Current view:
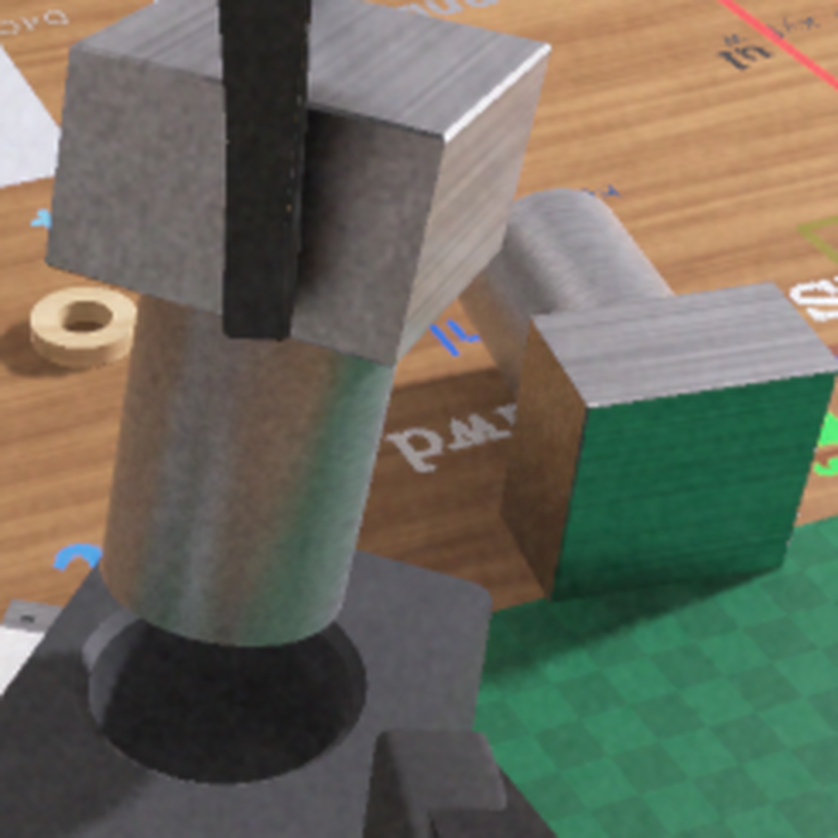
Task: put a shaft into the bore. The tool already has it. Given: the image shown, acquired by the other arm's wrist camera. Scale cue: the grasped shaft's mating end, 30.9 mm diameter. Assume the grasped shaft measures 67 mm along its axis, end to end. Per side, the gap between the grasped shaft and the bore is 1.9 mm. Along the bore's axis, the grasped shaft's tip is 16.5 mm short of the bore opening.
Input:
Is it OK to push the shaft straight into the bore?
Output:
Not yet. Tilt the shaft's top 8° left and 11° toward the camera, pivoting on its tip. Then push it straight in.
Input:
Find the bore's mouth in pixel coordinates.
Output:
(219, 678)
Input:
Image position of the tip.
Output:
(221, 578)
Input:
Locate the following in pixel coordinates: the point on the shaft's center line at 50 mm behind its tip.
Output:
(292, 197)
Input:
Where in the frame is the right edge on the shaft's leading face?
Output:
(342, 595)
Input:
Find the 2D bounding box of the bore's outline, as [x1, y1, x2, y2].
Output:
[88, 591, 353, 774]
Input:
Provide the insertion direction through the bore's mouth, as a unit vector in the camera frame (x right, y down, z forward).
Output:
[0.05, 0.71, 0.70]
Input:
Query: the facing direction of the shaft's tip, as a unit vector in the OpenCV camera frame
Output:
[-0.10, 0.82, 0.57]
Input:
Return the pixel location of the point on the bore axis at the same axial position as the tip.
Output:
(222, 584)
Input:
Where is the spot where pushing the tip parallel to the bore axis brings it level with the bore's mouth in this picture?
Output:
(218, 672)
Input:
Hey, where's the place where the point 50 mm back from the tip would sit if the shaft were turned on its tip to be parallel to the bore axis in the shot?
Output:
(231, 231)
